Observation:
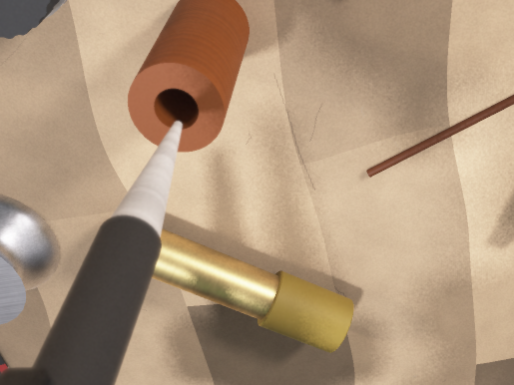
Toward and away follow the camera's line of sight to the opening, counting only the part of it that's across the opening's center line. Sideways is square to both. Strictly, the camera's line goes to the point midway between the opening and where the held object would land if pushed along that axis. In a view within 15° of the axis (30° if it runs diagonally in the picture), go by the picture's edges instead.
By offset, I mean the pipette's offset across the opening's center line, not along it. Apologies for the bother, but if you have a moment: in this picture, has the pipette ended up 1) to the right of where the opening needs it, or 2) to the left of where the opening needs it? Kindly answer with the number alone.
1
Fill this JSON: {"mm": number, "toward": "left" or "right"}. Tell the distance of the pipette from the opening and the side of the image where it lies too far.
{"mm": 1.8, "toward": "right"}
